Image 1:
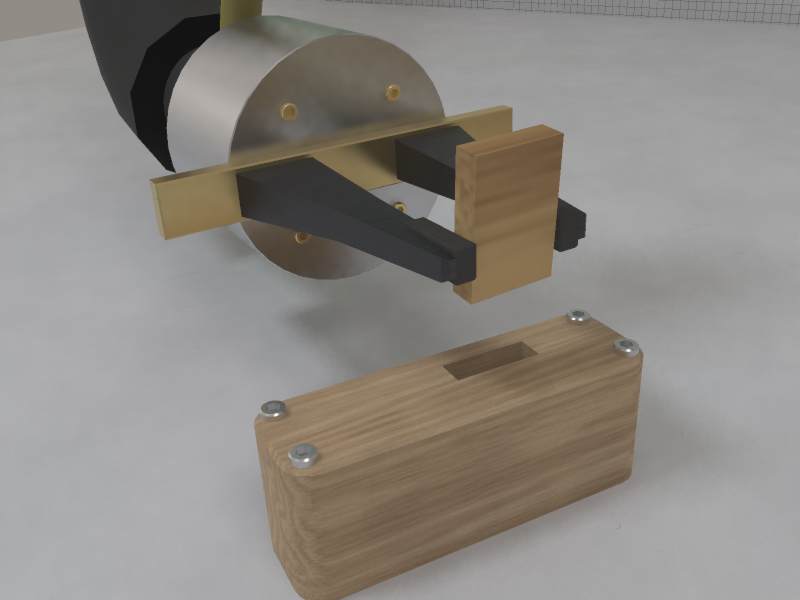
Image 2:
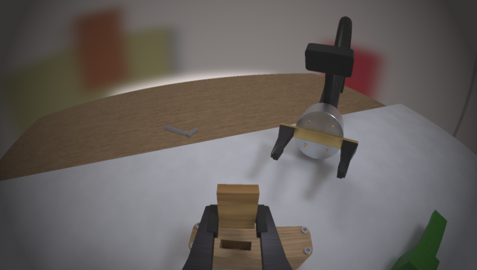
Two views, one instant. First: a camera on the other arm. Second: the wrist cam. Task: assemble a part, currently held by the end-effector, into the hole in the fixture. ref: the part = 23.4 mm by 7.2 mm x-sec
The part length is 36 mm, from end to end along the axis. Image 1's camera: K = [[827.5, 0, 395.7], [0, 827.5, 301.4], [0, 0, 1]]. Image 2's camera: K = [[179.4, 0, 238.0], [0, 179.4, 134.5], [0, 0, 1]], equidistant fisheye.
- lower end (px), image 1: (502, 283)
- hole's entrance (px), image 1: (491, 359)
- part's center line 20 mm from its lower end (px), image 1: (507, 206)
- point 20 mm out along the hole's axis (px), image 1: (491, 289)
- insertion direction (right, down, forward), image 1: [0.05, 0.89, 0.45]
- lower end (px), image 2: (236, 224)
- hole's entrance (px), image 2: (235, 245)
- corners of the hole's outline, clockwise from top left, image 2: (220, 239), (251, 241), (251, 250), (219, 248)
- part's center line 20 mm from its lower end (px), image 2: (237, 206)
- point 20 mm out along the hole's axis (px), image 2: (235, 234)
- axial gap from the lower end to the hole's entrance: 24.0 mm
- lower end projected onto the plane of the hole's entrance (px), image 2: (236, 238)
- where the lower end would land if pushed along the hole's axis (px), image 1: (501, 370)
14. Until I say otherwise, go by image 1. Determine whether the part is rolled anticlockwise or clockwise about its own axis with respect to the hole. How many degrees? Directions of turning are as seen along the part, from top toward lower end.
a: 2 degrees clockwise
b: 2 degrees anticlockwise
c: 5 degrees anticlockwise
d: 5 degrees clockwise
c
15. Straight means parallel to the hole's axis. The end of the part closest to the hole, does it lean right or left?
It leans left.
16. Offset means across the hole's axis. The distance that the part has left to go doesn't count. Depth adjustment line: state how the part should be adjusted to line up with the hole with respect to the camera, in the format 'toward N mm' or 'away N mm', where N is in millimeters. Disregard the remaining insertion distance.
away 5.1 mm
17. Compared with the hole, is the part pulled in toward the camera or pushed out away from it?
Pulled in
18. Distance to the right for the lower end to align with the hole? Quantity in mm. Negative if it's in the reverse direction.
-2.7
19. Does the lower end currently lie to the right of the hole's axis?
yes
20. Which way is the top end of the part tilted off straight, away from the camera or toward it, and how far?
Toward the camera, 5 degrees
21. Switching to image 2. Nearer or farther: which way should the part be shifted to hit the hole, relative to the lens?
Nearer
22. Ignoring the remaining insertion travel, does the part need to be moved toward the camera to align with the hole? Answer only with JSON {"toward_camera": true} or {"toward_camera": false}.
{"toward_camera": true}
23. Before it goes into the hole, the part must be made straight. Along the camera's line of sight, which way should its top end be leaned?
Toward the camera
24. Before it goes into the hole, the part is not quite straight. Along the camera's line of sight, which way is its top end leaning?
Away from the camera
